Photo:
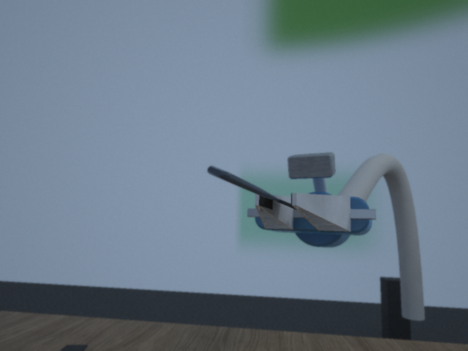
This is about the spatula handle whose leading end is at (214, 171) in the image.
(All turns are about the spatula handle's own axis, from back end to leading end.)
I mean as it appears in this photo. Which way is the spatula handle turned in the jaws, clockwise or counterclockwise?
clockwise
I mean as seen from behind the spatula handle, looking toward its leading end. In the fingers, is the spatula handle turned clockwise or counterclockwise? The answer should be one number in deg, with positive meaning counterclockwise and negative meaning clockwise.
22
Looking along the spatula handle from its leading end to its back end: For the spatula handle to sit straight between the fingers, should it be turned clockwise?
no
